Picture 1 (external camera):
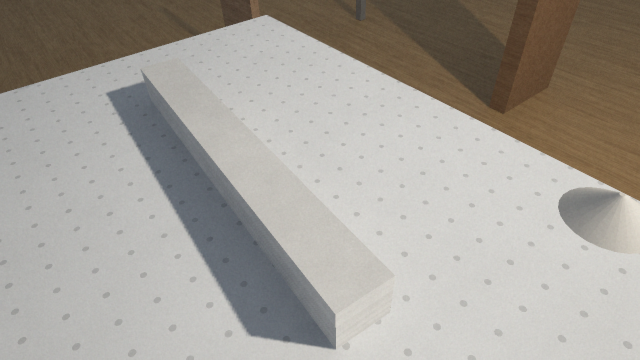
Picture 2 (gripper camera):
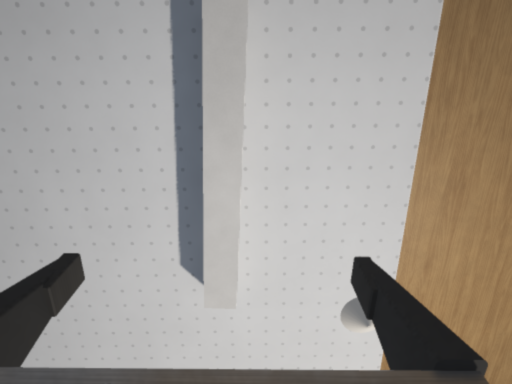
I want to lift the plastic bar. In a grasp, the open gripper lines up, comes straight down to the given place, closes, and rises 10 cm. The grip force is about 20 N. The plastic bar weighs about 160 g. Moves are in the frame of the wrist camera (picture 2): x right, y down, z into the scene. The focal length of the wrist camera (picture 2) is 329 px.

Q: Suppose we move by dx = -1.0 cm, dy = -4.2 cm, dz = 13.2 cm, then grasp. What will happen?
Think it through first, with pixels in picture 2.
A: Open fingertips: [158, 175] and [291, 177]
Their height above the table: 1.3 cm
Way in: clear.
The fingers overlap it by 1.3 cm from their tips.
Width at the pads: 2.8 cm
Once gripped, the pads press on it head-on.
Weight: about 160 g
Center of mass: [223, 174], 0.1 cm horizontally from the middle of where it's gripped
The pads can hold that.
Answer: It's held firmly, and lifts cleanly.
